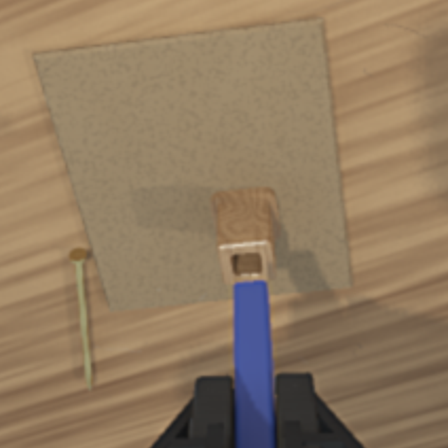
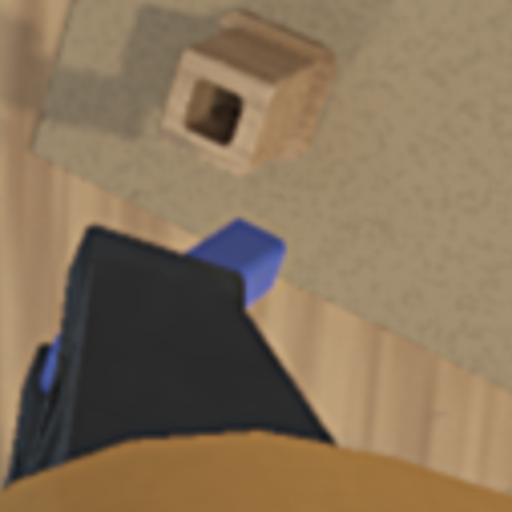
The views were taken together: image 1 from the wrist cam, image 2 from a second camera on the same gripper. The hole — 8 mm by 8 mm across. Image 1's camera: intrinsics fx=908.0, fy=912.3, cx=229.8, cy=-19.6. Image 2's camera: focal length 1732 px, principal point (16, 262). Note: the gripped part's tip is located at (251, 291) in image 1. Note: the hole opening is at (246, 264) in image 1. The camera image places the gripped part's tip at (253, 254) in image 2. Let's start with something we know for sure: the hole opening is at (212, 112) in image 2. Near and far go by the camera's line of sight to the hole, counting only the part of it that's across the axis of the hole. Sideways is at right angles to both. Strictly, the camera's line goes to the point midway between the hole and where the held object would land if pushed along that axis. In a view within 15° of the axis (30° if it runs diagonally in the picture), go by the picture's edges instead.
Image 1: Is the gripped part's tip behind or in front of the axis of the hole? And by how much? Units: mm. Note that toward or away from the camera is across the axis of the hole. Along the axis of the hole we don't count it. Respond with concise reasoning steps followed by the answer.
Image 1: tip at (251, 291), hole at (246, 264)
Image 2: tip at (253, 254), hole at (212, 112)
Let g be the gap along the axis, d the offset away from image 1's camera, and s the offset to the right in image 1
s ≈ 1.0 mm
In image 1 it looks 5.9 mm out along the axis: 0.73 g + 0.68 d = 5.9
In image 2 it looks 17.6 mm across the axis (down is positive): -0.83 d + 0.56 s = 17.6
Solving: g = 27.2 mm, d = -20.5 mm
Answer: in front, 20.5 mm
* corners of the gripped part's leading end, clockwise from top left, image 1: (234, 282), (264, 279), (267, 300), (238, 303)
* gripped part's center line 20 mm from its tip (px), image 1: (254, 368)
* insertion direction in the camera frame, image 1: [0.00, -0.49, 0.87]
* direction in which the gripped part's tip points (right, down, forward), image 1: [-0.01, -0.50, 0.87]
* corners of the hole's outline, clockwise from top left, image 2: (196, 75), (246, 98), (229, 150), (179, 126)
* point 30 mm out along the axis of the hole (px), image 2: (110, 166)
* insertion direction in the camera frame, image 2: [0.52, -0.29, 0.81]
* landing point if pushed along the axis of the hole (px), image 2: (335, 195)
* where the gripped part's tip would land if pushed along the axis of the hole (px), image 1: (249, 205)
